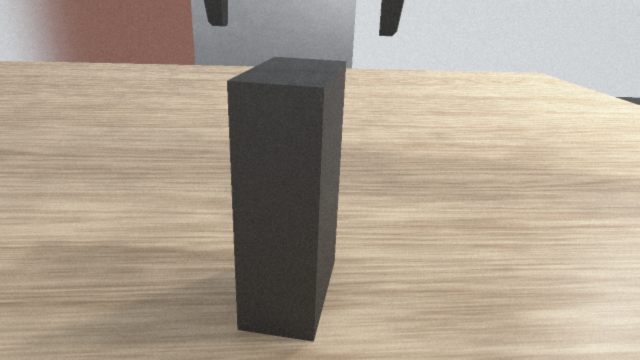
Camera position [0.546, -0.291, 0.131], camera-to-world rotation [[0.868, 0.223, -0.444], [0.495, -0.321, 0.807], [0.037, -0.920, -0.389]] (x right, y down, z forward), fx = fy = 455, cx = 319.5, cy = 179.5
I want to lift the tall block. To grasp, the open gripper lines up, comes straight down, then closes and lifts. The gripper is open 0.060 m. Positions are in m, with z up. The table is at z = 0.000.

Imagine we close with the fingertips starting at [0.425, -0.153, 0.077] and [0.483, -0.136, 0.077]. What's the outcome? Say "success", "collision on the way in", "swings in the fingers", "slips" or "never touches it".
success
